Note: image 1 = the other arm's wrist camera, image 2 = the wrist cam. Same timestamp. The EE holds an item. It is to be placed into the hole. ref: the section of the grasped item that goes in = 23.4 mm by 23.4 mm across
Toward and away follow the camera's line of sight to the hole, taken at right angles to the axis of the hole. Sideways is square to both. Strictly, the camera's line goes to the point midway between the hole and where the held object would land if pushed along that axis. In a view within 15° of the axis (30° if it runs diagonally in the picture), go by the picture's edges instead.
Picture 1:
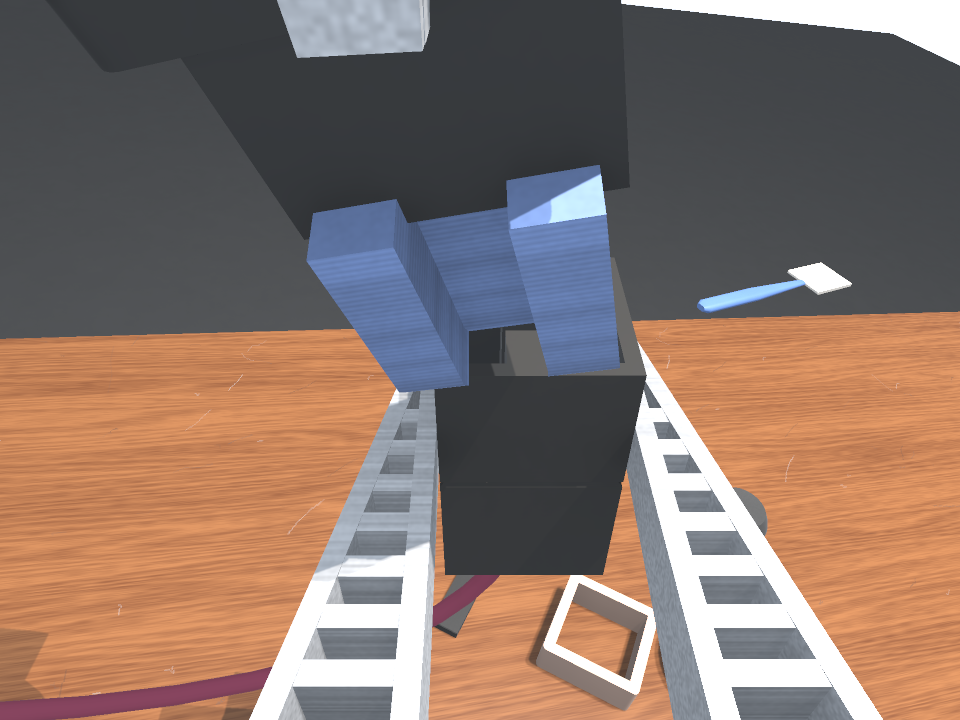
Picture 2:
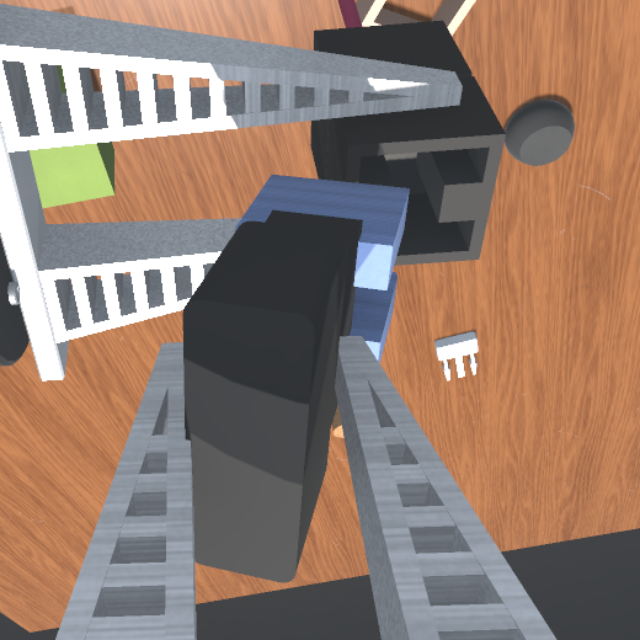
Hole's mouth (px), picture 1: (533, 310)
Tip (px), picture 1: (505, 294)
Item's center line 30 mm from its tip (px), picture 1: (434, 78)
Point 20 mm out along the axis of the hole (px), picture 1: (541, 189)
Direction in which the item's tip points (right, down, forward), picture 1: [0.23, 0.48, 0.85]
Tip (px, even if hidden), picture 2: (334, 242)
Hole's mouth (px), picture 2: (417, 206)
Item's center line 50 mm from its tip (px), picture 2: (269, 395)
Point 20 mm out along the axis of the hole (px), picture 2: (441, 269)
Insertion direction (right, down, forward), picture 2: [-0.03, -0.71, 0.70]
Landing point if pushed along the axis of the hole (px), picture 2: (322, 189)
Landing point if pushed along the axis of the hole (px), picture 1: (501, 398)

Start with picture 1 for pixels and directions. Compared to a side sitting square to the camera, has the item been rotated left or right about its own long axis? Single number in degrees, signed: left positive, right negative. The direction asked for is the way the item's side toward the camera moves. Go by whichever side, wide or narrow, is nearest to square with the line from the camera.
13.0

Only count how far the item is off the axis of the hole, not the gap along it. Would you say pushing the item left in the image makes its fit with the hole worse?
Yes

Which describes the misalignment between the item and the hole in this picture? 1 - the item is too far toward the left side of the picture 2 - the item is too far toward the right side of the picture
1

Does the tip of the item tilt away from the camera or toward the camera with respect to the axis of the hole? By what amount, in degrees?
Away, 19.7°

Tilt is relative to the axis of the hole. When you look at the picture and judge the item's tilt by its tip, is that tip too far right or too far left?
The tip is too far right.

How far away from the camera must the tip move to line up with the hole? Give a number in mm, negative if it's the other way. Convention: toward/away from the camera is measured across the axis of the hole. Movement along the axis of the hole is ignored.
19.1

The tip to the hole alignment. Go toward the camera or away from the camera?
Away

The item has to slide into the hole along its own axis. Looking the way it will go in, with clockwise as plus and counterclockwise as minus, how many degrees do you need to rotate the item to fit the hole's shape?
-1.7°

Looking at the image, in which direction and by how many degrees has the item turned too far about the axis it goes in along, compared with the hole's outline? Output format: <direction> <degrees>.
clockwise 1.7

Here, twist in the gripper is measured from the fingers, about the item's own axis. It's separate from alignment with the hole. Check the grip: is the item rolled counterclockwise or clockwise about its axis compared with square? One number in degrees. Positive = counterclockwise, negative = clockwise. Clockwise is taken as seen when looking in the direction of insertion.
-1.5

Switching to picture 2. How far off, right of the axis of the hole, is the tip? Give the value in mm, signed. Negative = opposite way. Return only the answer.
-16.2

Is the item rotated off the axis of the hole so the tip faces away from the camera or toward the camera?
Away

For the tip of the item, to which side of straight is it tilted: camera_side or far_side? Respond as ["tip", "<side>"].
["tip", "far_side"]

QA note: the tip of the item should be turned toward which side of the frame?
Left

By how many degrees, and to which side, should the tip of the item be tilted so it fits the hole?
13.3° to the left
